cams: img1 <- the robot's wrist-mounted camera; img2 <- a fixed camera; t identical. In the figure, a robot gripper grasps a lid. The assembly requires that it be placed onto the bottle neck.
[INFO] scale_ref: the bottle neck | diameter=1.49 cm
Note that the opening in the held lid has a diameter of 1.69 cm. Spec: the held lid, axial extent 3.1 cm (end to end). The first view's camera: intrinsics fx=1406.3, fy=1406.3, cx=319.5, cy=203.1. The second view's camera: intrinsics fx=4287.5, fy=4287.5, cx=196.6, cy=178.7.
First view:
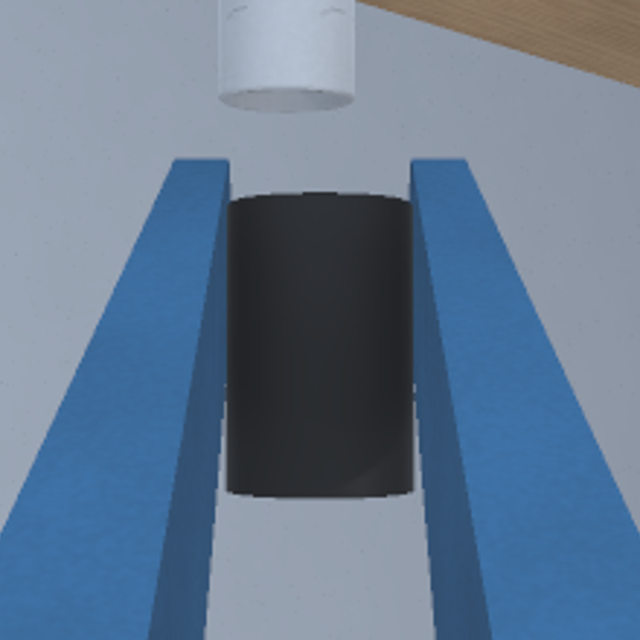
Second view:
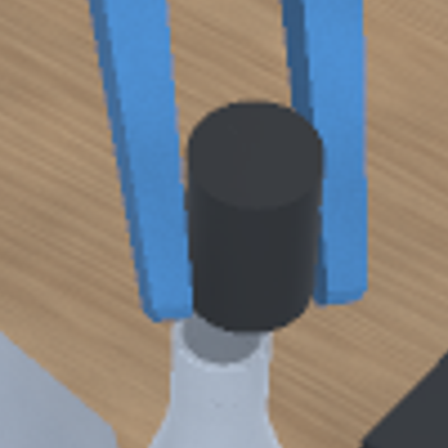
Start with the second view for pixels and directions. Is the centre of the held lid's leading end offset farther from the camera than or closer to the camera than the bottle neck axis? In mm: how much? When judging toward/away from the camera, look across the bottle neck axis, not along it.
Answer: farther, 1.2 mm
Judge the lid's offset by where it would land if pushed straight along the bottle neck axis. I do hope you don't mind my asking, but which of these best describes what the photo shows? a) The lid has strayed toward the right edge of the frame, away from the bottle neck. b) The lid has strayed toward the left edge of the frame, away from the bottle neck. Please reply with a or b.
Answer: a
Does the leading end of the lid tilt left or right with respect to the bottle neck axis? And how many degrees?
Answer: 0 degrees
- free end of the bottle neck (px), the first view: (286, 101)
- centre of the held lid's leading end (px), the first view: (319, 203)
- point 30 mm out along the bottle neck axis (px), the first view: (285, 377)
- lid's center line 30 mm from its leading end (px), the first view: (319, 485)
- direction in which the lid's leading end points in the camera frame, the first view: [0.00, -0.99, 0.11]
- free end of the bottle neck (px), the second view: (222, 331)
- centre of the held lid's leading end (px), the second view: (248, 281)
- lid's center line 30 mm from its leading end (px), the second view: (255, 156)
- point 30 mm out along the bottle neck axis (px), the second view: (228, 209)
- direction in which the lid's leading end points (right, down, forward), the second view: [-0.02, 0.62, 0.79]
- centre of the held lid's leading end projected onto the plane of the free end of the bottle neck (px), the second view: (245, 326)
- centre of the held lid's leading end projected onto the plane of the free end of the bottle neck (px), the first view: (319, 100)
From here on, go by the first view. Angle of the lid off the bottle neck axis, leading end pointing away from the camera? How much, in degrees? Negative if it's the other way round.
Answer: 0
